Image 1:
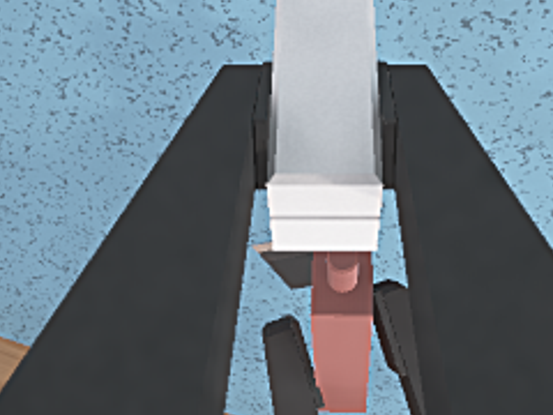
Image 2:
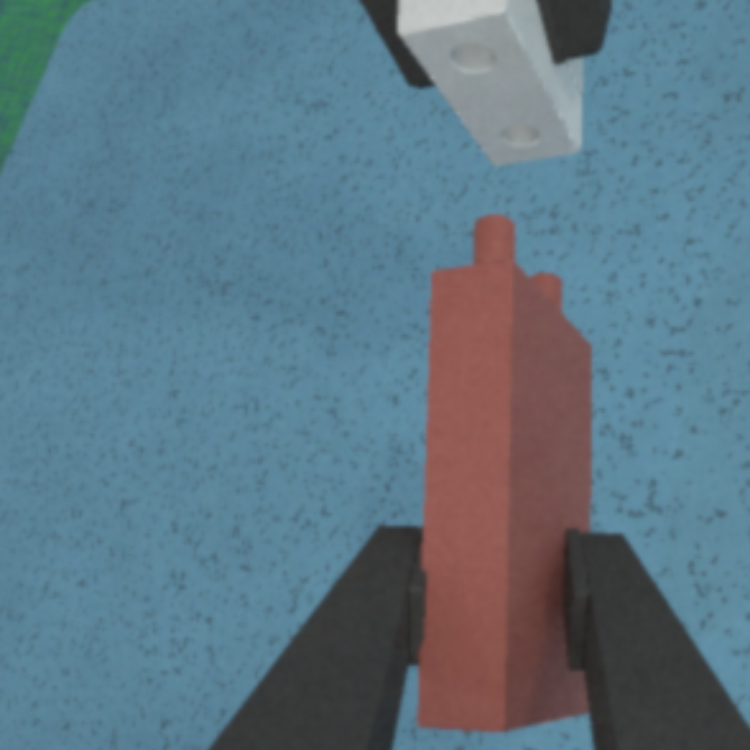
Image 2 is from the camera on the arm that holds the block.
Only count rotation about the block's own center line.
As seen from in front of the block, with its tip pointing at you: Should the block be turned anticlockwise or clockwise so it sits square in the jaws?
anticlockwise

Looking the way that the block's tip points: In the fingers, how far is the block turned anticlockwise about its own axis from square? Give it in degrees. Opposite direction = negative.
23

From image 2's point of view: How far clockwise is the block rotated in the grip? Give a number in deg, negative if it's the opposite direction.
-23

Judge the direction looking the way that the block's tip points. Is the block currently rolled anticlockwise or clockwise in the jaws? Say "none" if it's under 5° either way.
anticlockwise
